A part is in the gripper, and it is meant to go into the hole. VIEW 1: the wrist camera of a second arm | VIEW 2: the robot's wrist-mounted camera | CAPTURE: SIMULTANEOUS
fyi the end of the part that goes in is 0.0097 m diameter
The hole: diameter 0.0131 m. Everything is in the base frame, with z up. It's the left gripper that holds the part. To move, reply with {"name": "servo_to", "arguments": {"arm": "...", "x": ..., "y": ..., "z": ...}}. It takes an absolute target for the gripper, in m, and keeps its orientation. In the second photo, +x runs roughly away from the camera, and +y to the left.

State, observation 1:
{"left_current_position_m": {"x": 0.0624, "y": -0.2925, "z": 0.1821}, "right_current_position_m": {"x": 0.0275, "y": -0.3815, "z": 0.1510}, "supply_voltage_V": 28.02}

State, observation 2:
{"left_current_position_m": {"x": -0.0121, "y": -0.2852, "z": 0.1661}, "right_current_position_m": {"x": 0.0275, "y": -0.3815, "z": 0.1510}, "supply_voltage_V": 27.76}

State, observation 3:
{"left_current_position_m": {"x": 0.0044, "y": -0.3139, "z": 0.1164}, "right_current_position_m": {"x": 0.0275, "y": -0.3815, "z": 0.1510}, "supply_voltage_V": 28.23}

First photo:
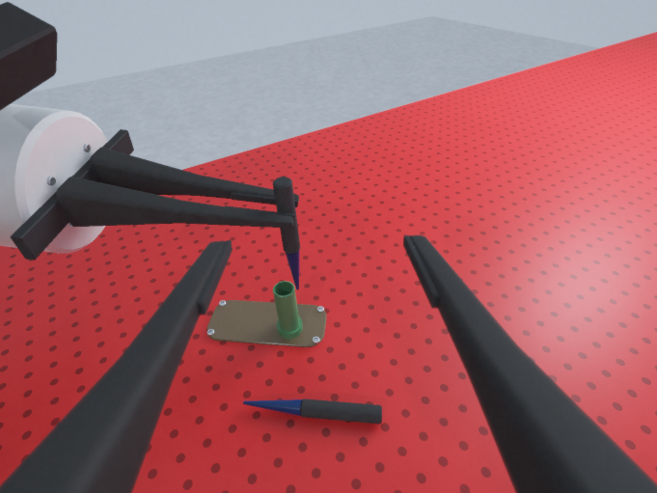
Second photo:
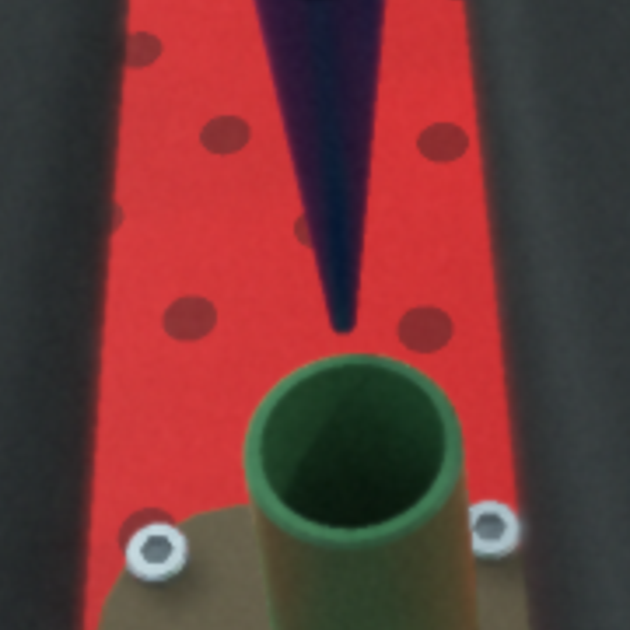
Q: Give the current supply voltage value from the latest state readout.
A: 28.23 V
